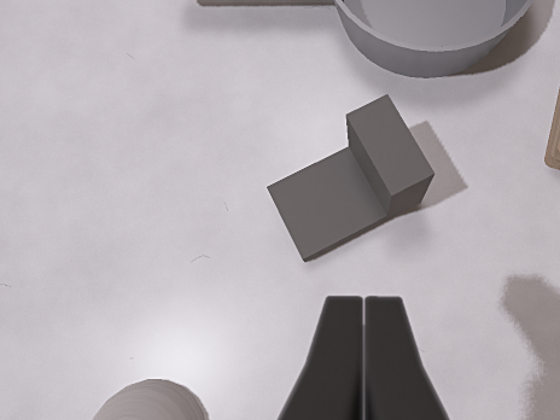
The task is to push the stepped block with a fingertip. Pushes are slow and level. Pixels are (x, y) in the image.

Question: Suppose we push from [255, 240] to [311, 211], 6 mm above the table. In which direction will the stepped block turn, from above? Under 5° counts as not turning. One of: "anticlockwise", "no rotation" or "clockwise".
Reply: no rotation
